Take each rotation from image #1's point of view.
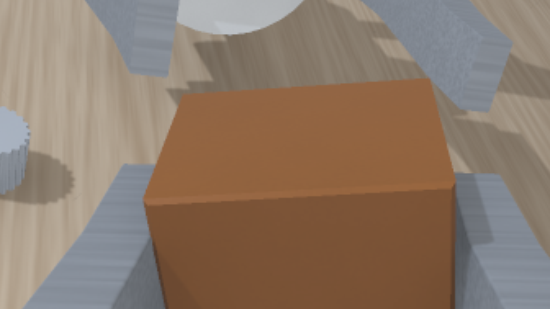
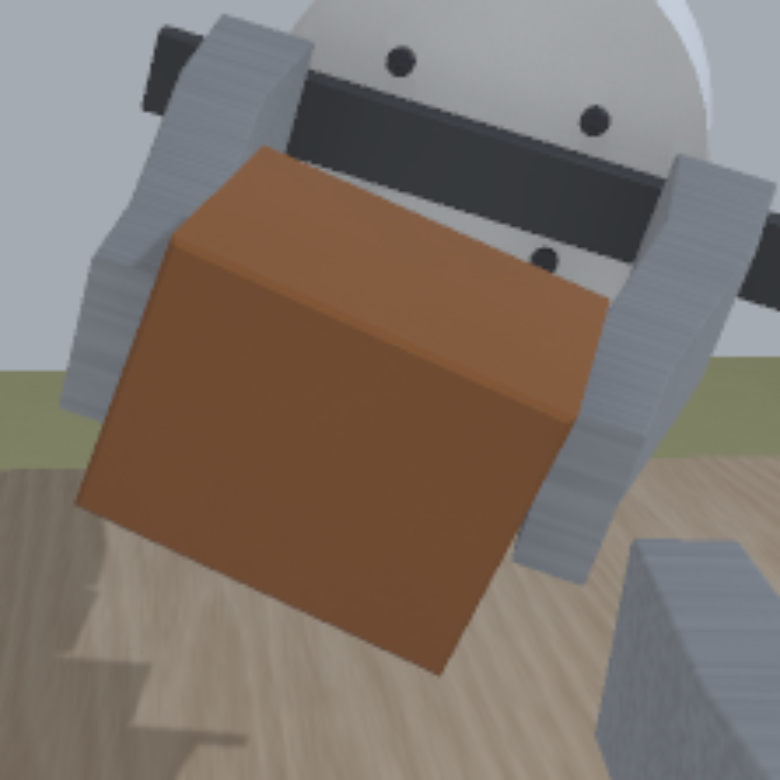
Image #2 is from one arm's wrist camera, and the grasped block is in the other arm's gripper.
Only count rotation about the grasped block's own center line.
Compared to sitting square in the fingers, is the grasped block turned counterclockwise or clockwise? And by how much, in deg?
counterclockwise, 6.1°
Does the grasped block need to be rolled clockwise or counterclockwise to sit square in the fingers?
clockwise
